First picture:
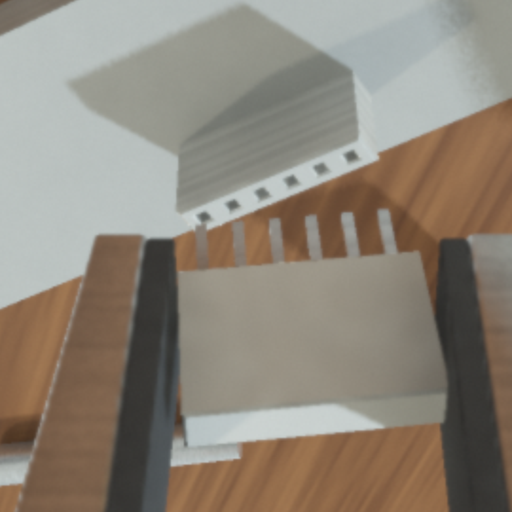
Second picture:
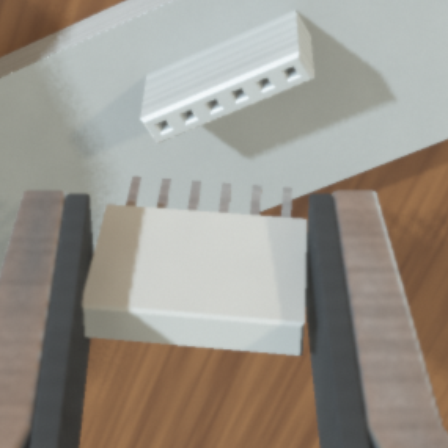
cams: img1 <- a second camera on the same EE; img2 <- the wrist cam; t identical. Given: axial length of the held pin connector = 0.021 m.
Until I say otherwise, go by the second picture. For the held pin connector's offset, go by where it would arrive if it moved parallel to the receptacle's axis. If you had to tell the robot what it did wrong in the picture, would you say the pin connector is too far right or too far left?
I'd say it's too far left.
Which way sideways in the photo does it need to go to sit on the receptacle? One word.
right
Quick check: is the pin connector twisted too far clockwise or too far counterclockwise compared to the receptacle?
clockwise
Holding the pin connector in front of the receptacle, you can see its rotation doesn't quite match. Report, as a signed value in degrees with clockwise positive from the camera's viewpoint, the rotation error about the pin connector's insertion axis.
+29 degrees
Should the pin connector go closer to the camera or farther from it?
Closer
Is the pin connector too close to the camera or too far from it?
Too far
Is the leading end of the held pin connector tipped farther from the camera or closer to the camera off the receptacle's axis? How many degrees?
closer, 1 degree
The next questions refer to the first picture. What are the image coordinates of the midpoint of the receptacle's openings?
(275, 188)
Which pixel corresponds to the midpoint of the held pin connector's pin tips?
(292, 220)
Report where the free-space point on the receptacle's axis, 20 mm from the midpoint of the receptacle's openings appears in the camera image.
(280, 356)
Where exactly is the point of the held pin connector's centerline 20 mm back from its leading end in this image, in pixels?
(315, 407)
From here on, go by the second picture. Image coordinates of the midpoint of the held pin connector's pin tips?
(211, 185)
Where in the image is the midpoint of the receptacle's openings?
(226, 100)
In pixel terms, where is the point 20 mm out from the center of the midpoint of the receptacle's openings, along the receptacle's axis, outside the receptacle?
(222, 216)
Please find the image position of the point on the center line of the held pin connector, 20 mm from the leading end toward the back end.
(192, 322)
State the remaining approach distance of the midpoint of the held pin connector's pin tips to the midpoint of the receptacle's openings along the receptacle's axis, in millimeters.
9.0 mm
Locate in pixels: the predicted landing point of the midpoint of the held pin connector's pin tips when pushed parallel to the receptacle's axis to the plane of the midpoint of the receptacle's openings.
(213, 136)
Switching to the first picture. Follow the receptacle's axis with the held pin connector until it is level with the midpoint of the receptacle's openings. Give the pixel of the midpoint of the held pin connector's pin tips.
(289, 151)
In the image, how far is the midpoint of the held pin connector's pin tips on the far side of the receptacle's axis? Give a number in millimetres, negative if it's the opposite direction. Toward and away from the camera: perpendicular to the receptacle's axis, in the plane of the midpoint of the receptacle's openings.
-5.3
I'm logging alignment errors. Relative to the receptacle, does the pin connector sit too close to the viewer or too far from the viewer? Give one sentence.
It sits too close to the viewer.
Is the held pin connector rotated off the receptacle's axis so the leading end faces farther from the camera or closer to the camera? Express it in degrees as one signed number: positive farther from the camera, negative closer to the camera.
0
